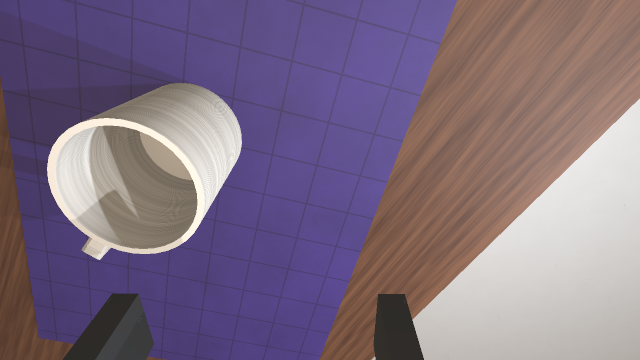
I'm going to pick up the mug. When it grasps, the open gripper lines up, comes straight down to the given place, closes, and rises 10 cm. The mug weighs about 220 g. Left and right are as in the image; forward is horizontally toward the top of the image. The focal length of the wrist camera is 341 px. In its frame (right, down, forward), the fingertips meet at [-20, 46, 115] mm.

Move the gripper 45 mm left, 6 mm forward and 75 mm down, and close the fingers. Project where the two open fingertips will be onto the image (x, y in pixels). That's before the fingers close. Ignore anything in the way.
[126, 194] and [270, 194]

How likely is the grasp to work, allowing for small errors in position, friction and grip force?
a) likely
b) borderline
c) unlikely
b
